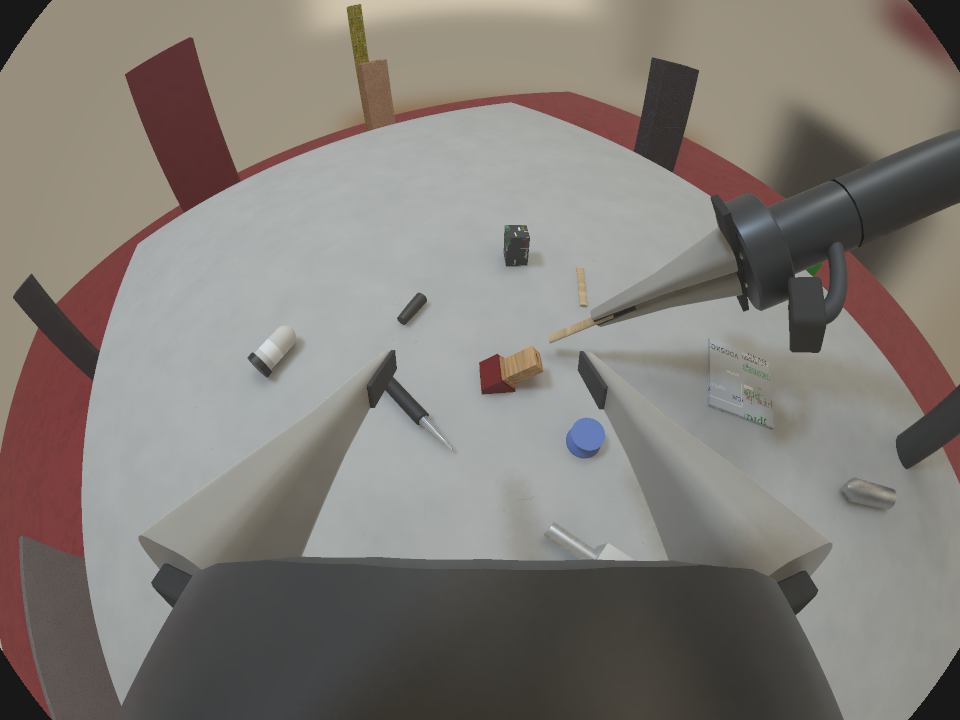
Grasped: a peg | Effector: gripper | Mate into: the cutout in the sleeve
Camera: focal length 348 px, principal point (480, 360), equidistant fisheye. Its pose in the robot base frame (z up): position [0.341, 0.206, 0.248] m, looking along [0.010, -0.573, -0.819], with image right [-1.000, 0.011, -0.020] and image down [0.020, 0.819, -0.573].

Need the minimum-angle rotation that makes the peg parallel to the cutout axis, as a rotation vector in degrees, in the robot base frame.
[4, -5, 6]
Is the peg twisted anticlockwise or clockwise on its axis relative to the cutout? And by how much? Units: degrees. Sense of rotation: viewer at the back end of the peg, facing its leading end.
Can't tell exactly from this view: probably between 22° clockwise and 24° anticlockwise. I'd look again from closer, or from another side.
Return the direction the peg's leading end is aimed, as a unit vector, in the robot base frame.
[0.76, -0.08, -0.65]
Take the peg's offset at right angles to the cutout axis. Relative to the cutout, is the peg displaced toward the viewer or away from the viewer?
Away from the viewer
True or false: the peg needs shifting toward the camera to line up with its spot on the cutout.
True
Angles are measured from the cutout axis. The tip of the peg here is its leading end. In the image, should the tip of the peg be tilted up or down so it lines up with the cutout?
down
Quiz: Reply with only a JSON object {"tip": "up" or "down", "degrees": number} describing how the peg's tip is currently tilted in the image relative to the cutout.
{"tip": "up", "degrees": 3}
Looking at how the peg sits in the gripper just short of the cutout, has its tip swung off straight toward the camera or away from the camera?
Its tip has swung 9° away from the camera.
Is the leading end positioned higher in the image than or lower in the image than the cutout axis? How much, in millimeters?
10.6 mm higher
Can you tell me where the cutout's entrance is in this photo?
(538, 358)
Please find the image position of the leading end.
(549, 339)
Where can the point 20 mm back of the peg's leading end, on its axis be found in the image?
(569, 330)
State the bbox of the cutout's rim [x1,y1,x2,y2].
[536, 353, 539, 364]
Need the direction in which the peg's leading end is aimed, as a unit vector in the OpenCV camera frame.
[-0.75, 0.32, 0.59]
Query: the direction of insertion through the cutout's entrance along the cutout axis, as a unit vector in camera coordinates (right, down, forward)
[-0.80, 0.39, 0.46]
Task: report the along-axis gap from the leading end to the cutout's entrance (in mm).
7.3
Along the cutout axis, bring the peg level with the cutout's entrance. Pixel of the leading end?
(541, 342)
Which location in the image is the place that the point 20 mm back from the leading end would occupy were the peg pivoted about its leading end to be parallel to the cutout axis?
(570, 329)
